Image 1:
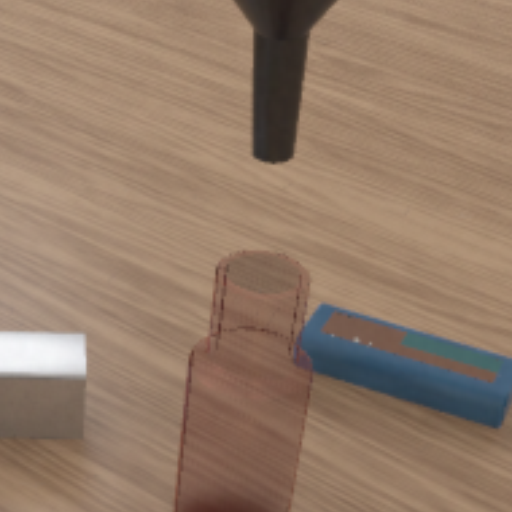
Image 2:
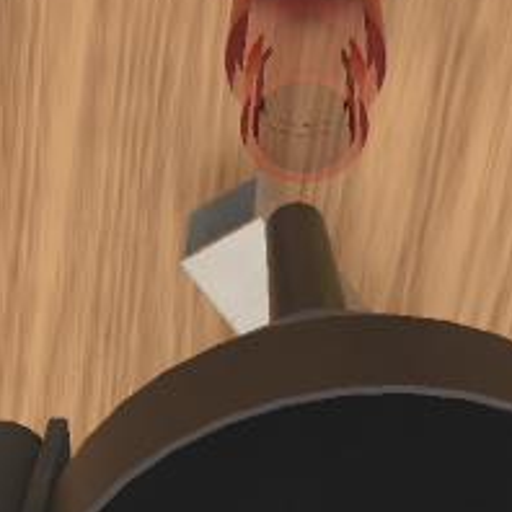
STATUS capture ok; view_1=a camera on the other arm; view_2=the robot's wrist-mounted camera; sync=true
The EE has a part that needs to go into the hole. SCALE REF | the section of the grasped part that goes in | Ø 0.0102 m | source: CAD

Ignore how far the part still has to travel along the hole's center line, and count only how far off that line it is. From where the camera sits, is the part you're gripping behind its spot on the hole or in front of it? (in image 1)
Behind
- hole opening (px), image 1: (263, 273)
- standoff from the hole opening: 26 mm
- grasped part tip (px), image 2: (295, 228)
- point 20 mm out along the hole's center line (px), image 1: (275, 184)
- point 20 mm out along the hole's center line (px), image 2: (302, 194)
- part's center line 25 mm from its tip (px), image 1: (281, 30)

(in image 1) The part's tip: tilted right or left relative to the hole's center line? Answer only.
right

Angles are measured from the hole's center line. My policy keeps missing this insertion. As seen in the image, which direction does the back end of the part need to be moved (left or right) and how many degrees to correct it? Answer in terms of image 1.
Right, 3 degrees
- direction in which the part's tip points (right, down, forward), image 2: [-0.10, -0.48, 0.87]
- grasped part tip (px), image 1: (272, 152)
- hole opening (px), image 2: (304, 127)
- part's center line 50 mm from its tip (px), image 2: (335, 483)
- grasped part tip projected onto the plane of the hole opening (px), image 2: (298, 138)
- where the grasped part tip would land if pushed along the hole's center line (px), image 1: (257, 268)

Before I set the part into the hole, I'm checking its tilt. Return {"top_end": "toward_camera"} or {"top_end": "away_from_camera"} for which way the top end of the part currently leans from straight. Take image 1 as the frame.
{"top_end": "toward_camera"}

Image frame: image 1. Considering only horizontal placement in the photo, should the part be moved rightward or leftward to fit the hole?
It should be moved rightward.

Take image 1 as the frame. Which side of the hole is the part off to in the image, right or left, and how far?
Left, 1 mm

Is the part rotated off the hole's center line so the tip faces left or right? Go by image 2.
left

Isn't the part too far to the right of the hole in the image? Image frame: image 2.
No
